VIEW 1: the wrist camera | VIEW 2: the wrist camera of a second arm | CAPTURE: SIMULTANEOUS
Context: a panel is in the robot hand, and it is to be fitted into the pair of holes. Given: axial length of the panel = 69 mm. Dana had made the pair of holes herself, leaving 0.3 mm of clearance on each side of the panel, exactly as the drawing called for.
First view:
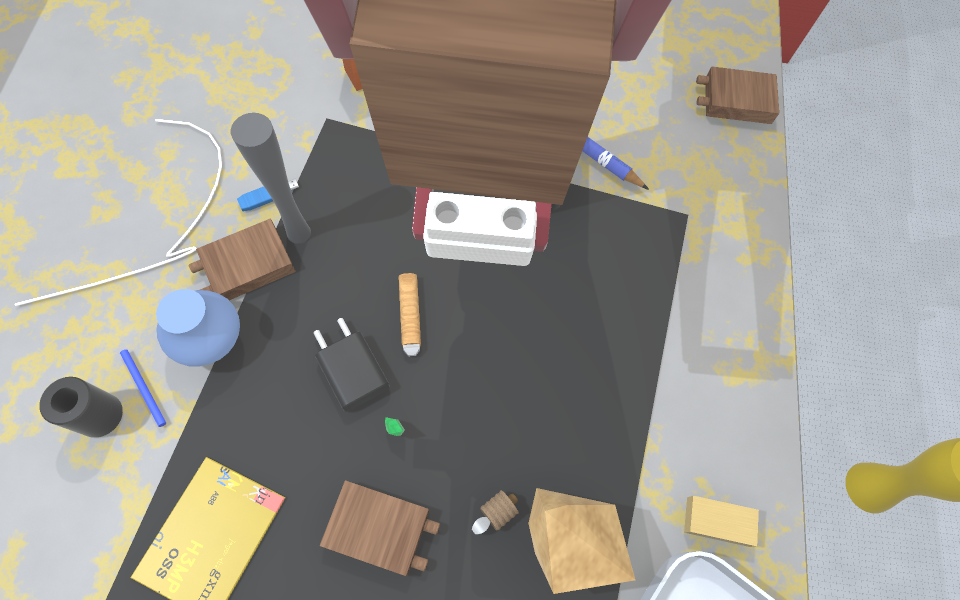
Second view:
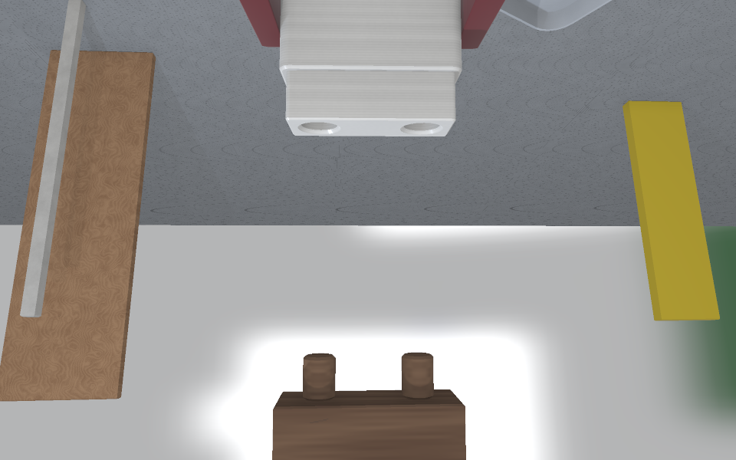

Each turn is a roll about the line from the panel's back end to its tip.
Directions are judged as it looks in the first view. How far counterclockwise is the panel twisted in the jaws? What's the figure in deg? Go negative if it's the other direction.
-7
